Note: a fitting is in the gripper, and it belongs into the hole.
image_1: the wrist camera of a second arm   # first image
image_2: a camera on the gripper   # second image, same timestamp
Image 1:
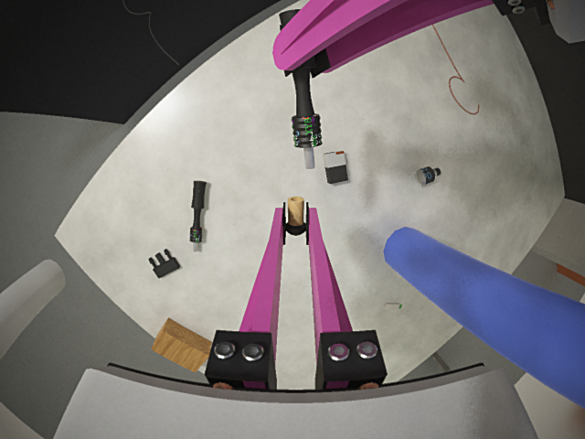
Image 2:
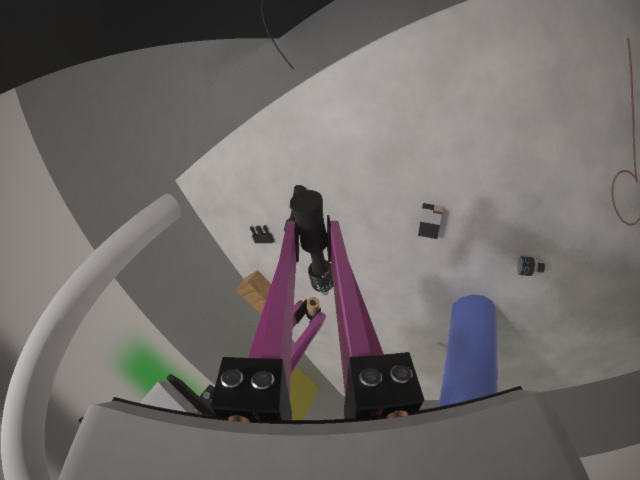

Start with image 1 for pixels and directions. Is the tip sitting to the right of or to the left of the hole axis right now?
Right
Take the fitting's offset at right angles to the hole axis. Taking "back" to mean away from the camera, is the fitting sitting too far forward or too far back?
too far back
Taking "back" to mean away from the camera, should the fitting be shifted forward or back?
forward
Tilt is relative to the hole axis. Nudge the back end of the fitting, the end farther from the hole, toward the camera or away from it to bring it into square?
Away from it
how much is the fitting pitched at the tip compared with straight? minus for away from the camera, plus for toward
-4°
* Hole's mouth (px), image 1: [295, 199]
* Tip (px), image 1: [310, 167]
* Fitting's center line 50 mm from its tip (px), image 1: [302, 87]
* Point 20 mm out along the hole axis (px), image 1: [295, 169]
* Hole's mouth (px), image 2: [313, 302]
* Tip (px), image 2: [325, 292]
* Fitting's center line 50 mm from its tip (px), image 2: [316, 253]
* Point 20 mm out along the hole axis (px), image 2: [312, 290]
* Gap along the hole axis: 20 mm
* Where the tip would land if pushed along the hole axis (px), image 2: [324, 304]
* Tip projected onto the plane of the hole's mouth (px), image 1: [309, 197]
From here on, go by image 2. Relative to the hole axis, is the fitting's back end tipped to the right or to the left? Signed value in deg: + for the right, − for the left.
-7
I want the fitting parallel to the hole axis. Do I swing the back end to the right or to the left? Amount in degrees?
Right, 7°
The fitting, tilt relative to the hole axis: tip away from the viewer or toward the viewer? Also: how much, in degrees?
0°
